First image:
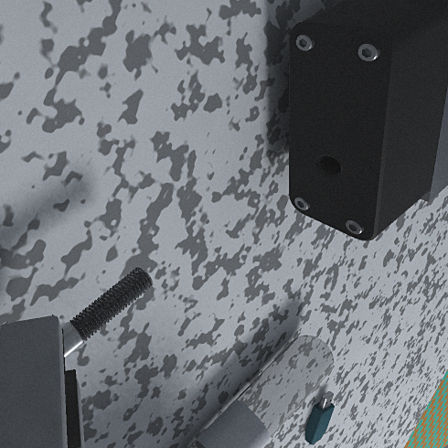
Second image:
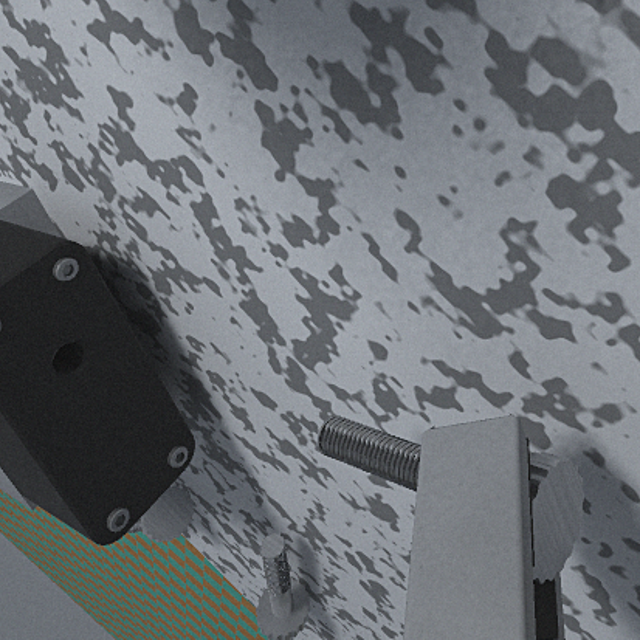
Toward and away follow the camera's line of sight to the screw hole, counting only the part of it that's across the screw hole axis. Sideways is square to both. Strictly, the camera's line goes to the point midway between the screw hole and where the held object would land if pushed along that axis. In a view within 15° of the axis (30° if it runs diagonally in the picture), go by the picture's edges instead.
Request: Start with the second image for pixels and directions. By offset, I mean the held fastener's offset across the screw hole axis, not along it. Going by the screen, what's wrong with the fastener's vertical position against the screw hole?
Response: It's high
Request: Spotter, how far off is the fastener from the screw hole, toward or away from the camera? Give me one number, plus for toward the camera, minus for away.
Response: -2.2 mm
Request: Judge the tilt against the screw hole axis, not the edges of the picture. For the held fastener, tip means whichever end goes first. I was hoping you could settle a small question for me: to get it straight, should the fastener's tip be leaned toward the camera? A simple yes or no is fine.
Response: Yes
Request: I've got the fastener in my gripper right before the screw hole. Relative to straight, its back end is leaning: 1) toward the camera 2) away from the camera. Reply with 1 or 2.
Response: 1
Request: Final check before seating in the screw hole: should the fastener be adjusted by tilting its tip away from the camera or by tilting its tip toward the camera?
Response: It should be adjusted by tilting its tip 4° toward the camera.
